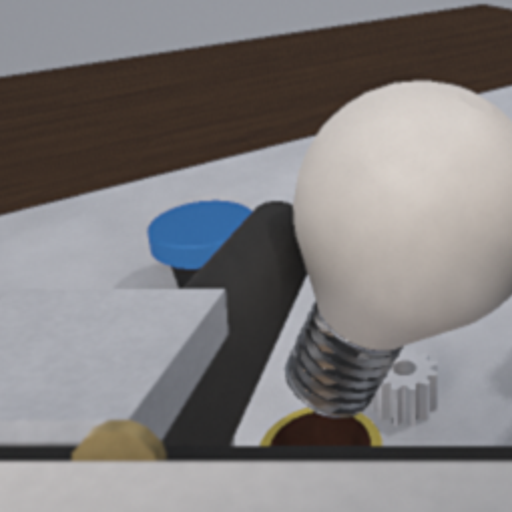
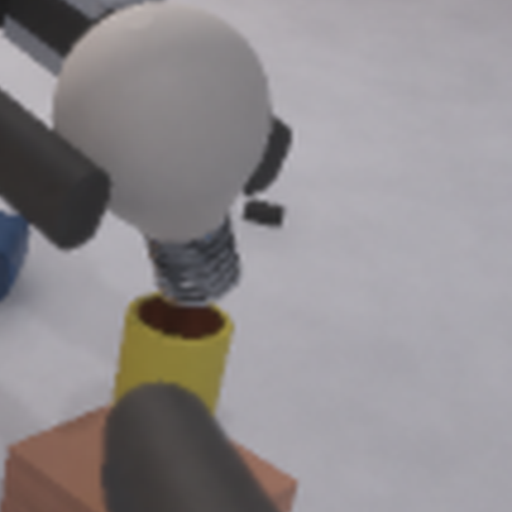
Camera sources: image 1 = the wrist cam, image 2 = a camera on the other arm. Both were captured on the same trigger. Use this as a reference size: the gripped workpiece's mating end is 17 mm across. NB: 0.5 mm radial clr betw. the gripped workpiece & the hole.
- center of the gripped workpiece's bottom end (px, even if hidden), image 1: [328, 381]
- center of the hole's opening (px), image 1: [320, 445]
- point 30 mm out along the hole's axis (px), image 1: [309, 301]
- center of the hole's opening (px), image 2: [180, 316]
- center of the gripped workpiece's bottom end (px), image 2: [199, 280]
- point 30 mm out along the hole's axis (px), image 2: [206, 179]
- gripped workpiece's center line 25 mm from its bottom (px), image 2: [175, 178]
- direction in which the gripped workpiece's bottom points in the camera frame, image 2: [0.29, 0.70, 0.65]
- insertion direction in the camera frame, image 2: [-0.08, 0.86, 0.51]
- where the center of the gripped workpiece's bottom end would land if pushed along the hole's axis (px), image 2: [190, 327]
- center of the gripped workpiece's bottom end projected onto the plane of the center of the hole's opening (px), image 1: [331, 428]
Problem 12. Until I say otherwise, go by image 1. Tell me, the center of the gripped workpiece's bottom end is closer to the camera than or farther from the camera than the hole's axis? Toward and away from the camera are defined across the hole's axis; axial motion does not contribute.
farther
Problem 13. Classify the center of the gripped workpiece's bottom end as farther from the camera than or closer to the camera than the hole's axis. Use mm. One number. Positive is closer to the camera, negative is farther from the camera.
-4
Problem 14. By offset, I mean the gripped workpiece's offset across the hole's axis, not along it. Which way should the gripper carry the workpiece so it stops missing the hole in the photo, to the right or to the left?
It should carry it to the left.
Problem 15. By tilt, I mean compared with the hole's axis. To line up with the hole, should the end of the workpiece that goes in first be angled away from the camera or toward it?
toward
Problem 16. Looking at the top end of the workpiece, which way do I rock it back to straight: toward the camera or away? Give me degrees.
Away from the camera, 9°
